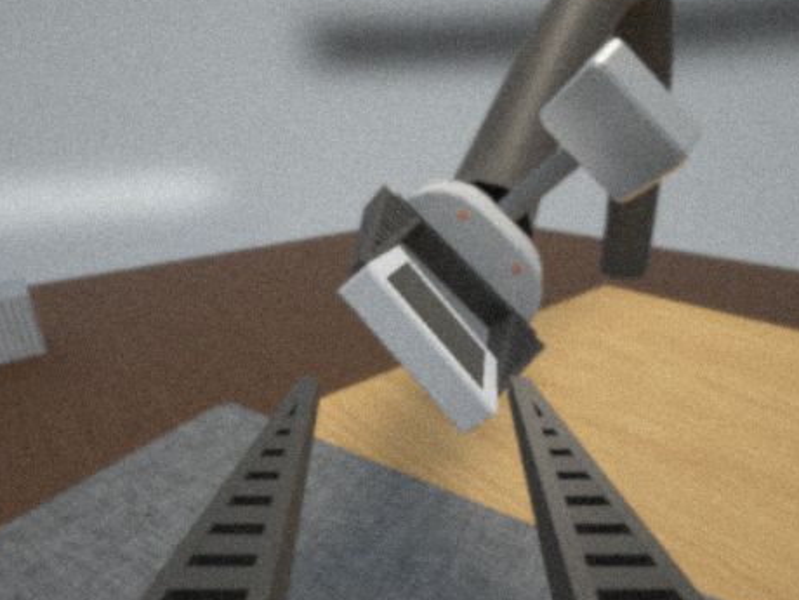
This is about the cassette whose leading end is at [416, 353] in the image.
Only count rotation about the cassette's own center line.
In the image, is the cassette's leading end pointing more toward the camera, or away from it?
Toward
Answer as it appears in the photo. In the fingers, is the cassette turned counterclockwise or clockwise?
Clockwise
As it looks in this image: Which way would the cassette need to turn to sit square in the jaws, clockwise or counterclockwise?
Counterclockwise
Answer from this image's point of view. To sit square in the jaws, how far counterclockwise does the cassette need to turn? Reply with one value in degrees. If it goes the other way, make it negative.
4
